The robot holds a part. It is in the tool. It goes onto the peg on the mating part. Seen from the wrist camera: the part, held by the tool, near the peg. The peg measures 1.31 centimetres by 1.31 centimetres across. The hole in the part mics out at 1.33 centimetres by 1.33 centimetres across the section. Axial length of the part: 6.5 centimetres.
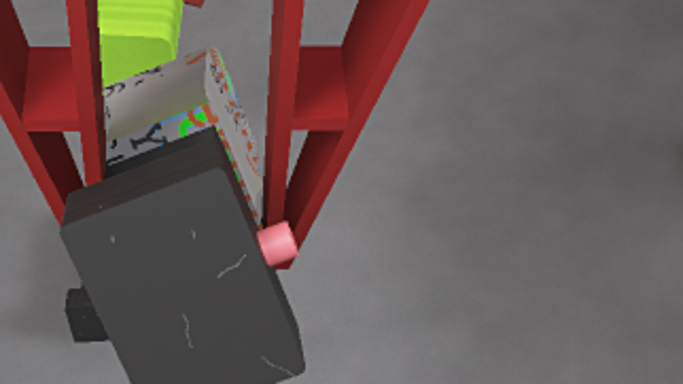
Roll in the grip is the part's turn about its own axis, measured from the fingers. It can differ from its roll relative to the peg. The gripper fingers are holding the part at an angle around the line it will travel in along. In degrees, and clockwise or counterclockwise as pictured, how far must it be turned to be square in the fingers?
22 degrees, clockwise
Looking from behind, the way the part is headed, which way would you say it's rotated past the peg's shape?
Counterclockwise.
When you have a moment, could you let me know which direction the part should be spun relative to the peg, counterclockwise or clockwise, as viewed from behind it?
Clockwise
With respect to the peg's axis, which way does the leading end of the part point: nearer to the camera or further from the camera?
Further
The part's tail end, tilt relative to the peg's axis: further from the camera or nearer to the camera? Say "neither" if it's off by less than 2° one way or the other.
Nearer
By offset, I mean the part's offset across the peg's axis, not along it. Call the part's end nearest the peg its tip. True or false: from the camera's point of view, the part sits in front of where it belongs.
True
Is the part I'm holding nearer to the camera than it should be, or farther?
It's nearer than it should be.
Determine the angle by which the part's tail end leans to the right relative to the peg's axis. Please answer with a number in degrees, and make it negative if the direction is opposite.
2
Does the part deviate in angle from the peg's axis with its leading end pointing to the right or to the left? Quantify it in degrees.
2° left
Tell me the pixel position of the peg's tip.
(130, 67)
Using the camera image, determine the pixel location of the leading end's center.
(183, 117)
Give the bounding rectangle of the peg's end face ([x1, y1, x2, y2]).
[87, 33, 172, 99]
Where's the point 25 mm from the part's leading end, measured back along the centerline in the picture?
(183, 174)
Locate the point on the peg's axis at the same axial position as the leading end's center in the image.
(122, 114)
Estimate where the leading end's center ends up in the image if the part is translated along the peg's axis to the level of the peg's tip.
(189, 69)
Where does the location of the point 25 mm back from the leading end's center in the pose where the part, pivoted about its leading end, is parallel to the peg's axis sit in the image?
(168, 241)
